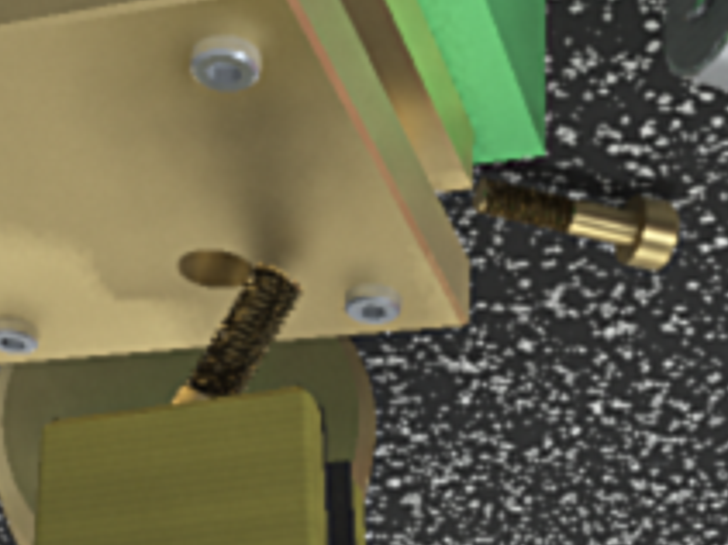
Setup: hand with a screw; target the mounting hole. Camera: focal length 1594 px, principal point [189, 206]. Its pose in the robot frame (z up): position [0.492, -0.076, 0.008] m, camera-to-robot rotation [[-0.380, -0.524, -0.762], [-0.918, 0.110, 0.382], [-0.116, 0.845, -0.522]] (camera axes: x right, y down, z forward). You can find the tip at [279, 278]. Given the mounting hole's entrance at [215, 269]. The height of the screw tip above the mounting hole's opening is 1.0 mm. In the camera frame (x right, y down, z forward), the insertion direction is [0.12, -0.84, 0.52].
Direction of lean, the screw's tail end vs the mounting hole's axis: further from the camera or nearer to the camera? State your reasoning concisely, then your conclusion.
If it were straight, the screw would be seen about 61° from end-on
It's seen about 75° from end-on
Its tail end leans 75 - 61 = 14° further from the camera, so its tip points nearer to the camera
Final answer: Further
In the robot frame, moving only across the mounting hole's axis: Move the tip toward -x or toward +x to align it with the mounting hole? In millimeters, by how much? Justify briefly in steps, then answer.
Move to the right ≈ -4.5 mm, along [-0.40, -0.91, 0.00]
Move further from the camera ≈ 1.5 mm, along [-0.91, 0.40, 0.00]
x: -4.5 × -0.4 + 1.5 × -0.91 = 0.4 mm
Final answer: +x, 0.4 mm
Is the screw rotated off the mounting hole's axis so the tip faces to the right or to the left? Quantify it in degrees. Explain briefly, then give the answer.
Tip at [279, 278]
10 mm back along its center line: [206, 400]
If it were straight, that would be at [266, 409]
The difference has a component of 60.5 px to the left
At about 14.95 px/mm, that's 60.5 / 14.95 = 4.0 mm
Its tail end leans asin(4.0 / 10) = 24° that way, so its tip points to the right
Final answer: Right, 24°
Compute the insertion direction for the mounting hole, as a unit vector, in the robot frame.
[0.00, 0.00, -1.00]
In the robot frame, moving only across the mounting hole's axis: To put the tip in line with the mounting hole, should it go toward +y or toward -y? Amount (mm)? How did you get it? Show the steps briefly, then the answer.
Move to the right ≈ -4.5 mm, along [-0.40, -0.91, 0.00]
Move further from the camera ≈ 1.5 mm, along [-0.91, 0.40, 0.00]
y: -4.5 × -0.91 + 1.5 × 0.4 = 4.7 mm
Final answer: +y, 4.7 mm
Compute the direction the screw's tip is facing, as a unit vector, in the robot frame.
[0.03, -0.45, -0.89]
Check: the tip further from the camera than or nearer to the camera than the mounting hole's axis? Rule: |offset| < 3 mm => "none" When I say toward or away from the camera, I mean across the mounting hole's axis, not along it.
none
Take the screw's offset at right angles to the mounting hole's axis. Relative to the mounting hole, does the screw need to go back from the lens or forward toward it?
Back from the lens, 1.5 mm.
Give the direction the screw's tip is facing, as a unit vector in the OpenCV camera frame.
[0.51, -0.82, 0.27]
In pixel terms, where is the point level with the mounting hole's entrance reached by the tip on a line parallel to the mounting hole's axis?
[281, 266]
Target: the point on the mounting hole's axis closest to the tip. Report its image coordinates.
[214, 281]
